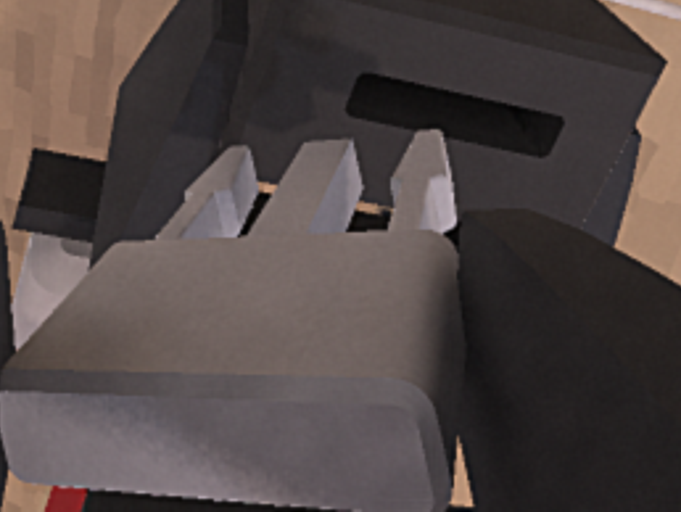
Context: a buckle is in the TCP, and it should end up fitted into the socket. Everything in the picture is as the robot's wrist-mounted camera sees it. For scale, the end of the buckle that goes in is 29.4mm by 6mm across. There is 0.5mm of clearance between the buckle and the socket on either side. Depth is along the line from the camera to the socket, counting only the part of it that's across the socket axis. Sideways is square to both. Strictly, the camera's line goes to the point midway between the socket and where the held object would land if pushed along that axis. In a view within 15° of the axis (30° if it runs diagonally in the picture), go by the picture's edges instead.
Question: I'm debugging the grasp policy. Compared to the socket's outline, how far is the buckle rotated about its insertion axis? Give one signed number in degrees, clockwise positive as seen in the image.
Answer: -32°
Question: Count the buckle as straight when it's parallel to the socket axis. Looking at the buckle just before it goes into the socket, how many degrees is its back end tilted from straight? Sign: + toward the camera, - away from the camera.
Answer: +21°
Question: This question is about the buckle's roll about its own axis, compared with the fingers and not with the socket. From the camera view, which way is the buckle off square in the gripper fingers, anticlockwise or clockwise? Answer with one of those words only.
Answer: anticlockwise
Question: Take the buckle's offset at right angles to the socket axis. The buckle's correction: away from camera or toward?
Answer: Away from the camera.
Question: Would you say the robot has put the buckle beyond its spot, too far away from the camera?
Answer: No
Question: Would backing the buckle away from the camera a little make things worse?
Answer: No
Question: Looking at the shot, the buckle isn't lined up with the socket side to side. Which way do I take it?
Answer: Right
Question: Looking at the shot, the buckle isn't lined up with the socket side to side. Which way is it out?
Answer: Left
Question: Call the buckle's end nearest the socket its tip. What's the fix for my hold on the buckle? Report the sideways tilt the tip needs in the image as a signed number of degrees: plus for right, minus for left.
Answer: -17°
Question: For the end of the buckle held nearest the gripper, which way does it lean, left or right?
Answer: left
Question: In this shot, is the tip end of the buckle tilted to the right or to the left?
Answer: It's tilted to the right.
